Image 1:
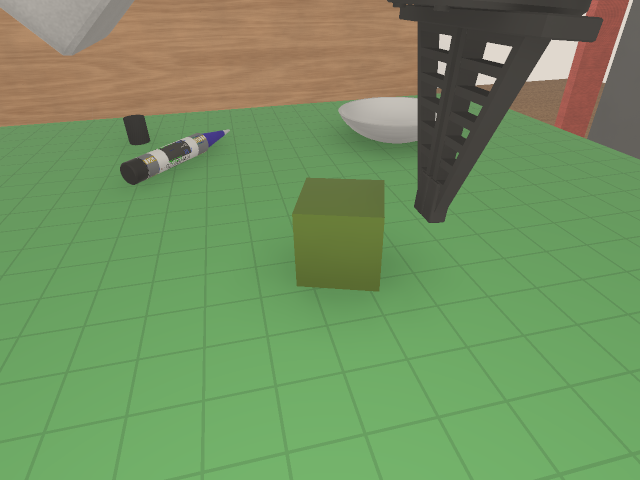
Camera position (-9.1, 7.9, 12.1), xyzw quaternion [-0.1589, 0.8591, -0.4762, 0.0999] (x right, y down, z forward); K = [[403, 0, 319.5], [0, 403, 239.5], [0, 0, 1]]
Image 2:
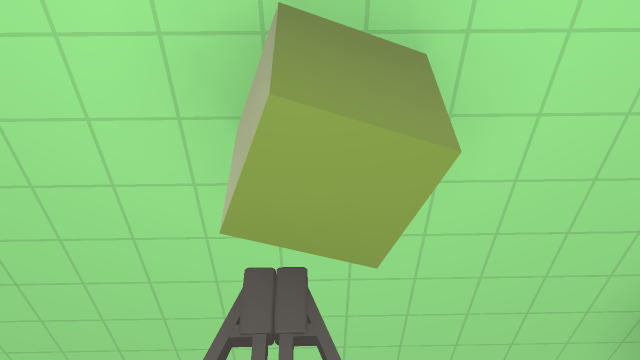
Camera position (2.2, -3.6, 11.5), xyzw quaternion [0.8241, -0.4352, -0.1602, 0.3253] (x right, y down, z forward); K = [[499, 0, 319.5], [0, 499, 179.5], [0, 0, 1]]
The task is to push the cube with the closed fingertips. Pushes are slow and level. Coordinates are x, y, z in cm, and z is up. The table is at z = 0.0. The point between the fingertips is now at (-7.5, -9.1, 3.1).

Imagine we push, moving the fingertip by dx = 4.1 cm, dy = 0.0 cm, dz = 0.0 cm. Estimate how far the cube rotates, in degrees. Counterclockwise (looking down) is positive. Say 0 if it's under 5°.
30

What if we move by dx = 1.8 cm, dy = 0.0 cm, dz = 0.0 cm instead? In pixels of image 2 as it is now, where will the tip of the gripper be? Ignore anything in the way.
(314, 238)

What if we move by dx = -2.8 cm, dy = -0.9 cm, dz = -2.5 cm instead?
(259, 266)

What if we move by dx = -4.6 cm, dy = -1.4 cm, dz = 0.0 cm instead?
(242, 358)

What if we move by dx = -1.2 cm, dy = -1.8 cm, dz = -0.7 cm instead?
(305, 296)

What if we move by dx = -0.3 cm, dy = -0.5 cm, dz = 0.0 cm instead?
(286, 284)

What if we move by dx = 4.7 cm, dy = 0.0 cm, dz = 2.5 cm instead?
(402, 257)
